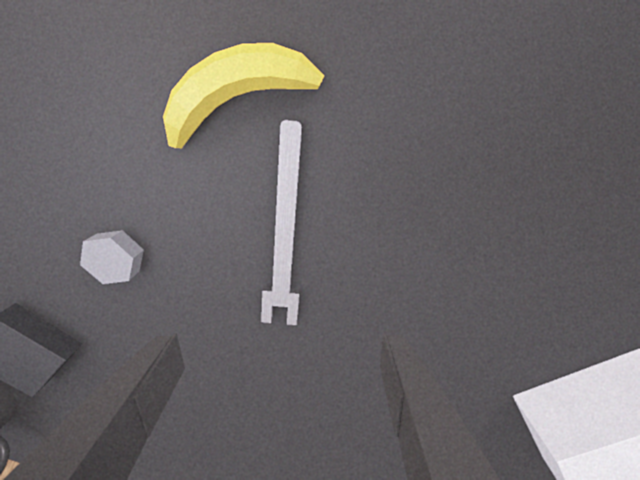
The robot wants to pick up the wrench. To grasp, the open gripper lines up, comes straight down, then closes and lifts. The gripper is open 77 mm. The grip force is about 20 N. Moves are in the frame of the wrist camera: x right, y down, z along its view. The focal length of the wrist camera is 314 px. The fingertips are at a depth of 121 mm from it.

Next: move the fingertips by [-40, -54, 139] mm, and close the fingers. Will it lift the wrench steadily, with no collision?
No

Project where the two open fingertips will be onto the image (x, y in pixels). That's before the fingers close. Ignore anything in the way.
[207, 226] and [299, 225]

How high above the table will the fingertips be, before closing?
14 mm
